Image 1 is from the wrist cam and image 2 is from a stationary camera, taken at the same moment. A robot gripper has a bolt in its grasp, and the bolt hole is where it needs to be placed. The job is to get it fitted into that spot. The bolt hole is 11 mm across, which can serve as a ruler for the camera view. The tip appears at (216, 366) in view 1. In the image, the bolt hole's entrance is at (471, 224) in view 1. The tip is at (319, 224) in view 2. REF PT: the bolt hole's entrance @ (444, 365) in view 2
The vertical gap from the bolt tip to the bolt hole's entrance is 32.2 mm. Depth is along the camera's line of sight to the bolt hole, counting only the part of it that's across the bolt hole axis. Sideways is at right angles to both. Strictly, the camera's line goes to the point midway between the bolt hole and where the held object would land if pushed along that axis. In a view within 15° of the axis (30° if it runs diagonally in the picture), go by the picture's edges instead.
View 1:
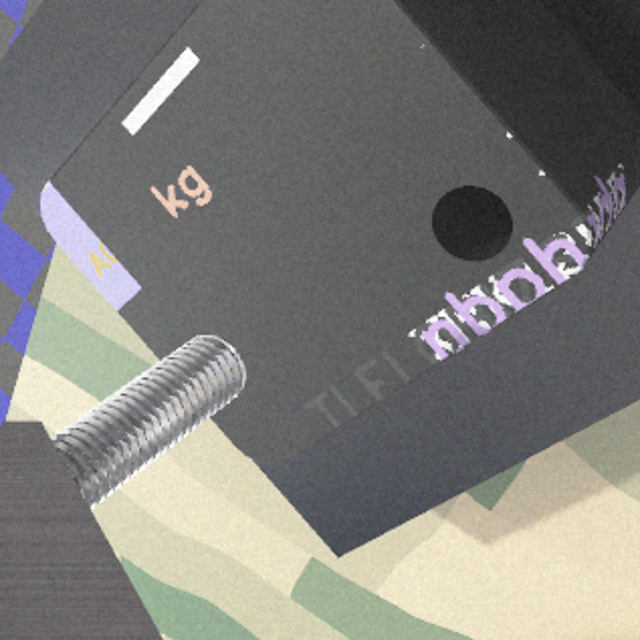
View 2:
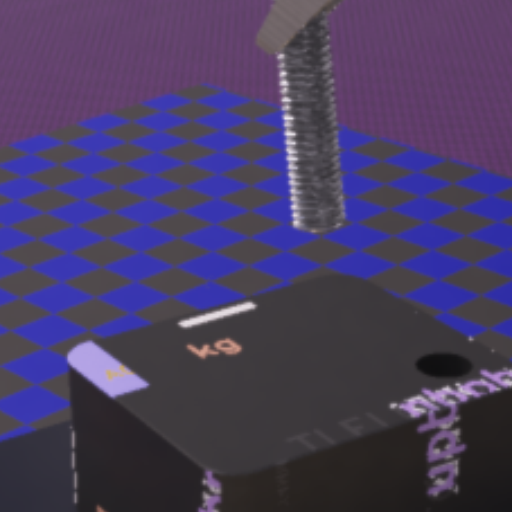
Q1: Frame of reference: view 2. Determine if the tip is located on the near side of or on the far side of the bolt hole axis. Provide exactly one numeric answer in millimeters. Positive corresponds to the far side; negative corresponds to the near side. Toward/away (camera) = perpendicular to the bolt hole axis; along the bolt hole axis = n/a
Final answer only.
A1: -7

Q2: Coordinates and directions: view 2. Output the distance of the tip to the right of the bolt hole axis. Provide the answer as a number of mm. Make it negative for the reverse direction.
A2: -24

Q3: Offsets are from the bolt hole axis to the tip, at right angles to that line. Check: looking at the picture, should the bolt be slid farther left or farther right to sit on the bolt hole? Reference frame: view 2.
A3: Farther right

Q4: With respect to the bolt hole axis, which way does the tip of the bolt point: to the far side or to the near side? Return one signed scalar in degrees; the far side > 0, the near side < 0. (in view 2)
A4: -2.9
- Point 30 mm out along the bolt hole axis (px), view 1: (387, 319)
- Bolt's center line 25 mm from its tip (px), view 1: (103, 449)
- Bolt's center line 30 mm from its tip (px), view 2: (305, 69)
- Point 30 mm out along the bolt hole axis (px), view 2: (447, 222)
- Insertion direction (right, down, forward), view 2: [0.05, 0.94, 0.35]
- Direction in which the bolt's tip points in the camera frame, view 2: [0.12, 0.95, 0.29]
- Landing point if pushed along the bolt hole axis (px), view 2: (320, 379)
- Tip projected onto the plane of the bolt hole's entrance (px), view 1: (317, 268)
